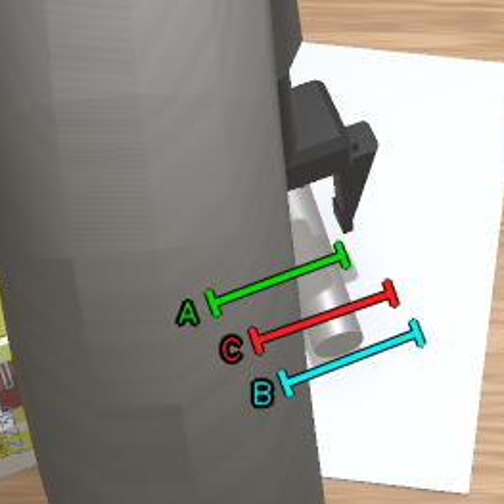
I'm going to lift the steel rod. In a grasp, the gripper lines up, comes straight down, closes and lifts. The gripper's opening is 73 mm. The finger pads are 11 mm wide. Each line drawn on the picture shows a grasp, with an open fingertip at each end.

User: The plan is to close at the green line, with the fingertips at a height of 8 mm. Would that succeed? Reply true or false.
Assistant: true
